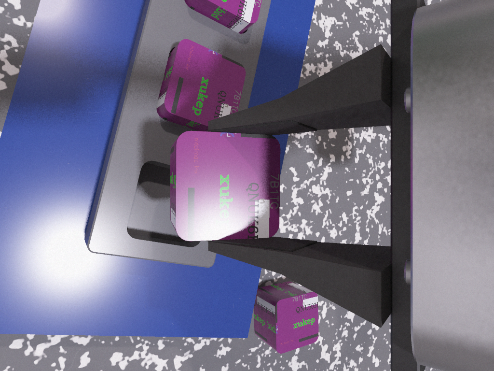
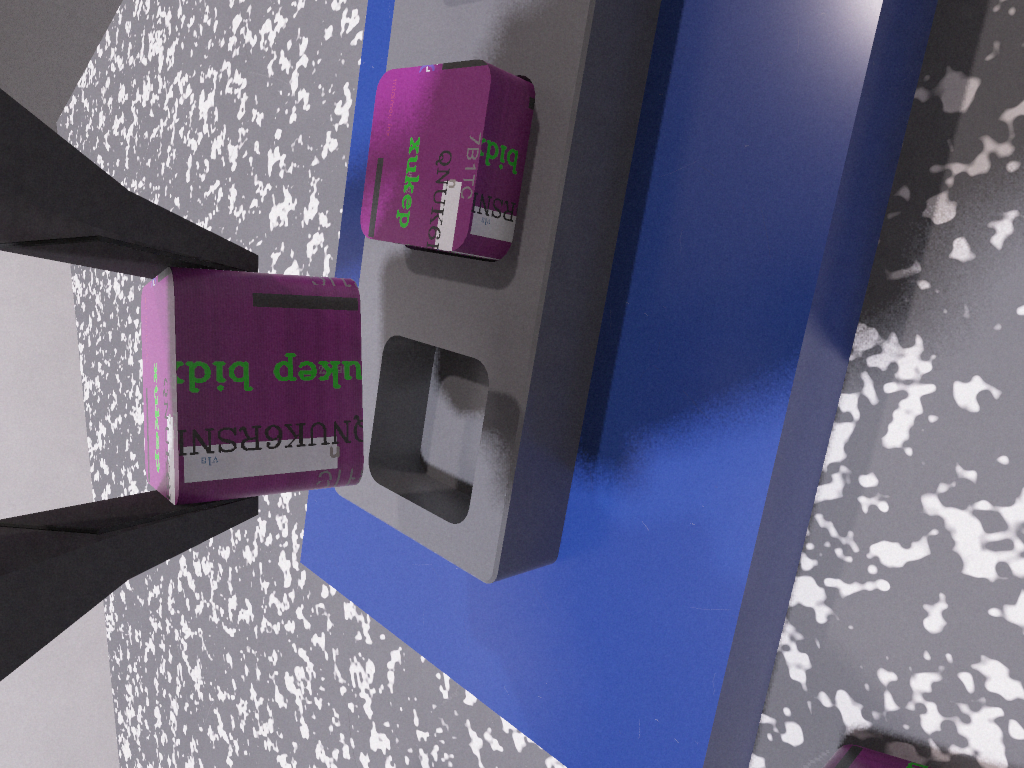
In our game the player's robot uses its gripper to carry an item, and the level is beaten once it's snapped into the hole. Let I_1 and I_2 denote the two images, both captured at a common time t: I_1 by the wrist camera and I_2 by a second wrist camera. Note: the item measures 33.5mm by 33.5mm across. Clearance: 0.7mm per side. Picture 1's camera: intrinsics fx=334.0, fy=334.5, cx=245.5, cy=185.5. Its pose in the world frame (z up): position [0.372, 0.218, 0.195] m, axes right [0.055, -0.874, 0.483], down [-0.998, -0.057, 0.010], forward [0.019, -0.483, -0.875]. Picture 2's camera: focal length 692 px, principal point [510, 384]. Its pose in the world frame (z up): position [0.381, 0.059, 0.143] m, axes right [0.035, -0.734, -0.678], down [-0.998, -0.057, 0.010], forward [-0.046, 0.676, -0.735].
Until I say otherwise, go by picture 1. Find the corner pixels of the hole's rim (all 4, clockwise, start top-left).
[143, 157], [215, 177], [199, 248], [124, 237]

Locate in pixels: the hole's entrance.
[172, 205]

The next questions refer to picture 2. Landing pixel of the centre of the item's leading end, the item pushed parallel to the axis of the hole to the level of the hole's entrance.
[447, 381]

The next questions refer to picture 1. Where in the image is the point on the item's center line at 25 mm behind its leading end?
[229, 186]

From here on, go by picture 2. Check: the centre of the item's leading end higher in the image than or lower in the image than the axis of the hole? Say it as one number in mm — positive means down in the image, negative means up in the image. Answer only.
-9.3

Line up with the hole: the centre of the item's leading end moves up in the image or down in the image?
Down

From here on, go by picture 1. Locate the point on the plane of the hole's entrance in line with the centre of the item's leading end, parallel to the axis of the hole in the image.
[189, 184]

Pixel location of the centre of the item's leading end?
[214, 184]

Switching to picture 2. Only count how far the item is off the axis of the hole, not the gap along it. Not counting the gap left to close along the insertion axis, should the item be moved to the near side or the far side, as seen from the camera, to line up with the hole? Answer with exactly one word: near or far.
far

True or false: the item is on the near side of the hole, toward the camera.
True

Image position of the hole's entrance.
[423, 425]

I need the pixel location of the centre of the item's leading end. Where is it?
[324, 382]

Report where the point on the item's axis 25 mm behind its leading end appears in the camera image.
[169, 385]

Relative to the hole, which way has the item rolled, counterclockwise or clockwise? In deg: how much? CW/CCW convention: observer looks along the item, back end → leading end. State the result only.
Counterclockwise, 13 degrees

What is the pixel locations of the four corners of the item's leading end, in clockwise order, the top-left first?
[292, 296], [360, 275], [364, 488], [296, 466]

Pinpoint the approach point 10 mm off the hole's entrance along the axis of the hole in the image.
[385, 428]

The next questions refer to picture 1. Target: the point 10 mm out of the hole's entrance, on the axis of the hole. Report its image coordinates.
[179, 206]

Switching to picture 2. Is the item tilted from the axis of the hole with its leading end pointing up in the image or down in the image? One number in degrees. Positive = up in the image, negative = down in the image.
0

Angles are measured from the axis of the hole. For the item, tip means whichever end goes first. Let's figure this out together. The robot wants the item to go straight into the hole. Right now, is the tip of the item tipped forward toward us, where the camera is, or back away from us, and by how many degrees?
Forward toward us, 13 degrees.

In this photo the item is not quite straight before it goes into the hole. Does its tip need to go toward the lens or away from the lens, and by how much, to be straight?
Away from the lens, 13°

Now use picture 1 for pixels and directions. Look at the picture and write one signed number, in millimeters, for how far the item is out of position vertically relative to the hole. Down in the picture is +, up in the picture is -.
-10.4 mm

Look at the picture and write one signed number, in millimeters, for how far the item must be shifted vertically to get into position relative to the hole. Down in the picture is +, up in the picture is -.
+10.4 mm
